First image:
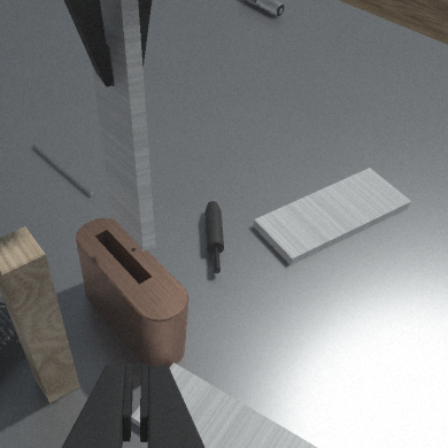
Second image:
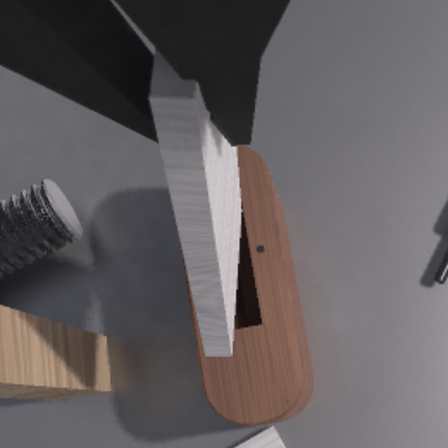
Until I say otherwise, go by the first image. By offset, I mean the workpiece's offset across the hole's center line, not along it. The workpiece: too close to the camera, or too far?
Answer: Too close
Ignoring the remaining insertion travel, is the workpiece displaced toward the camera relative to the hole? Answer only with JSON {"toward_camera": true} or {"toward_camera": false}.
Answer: {"toward_camera": true}
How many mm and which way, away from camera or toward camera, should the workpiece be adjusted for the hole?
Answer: 10 mm away from the camera.
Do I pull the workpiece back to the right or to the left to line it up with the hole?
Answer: left
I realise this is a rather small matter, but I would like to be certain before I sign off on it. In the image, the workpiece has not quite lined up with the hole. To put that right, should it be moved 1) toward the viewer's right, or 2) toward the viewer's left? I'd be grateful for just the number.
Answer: 2
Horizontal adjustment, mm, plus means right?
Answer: -5 mm
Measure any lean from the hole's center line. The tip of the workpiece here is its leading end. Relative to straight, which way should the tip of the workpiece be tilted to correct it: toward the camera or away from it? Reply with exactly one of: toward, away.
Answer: away
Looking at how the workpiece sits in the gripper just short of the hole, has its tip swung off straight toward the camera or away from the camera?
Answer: Its tip has swung 18° toward the camera.
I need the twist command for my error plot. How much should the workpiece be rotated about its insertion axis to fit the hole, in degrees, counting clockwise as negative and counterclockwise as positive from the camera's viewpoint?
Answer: 11°
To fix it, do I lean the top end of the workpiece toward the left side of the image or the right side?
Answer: Right side
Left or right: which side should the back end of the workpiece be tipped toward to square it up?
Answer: Right
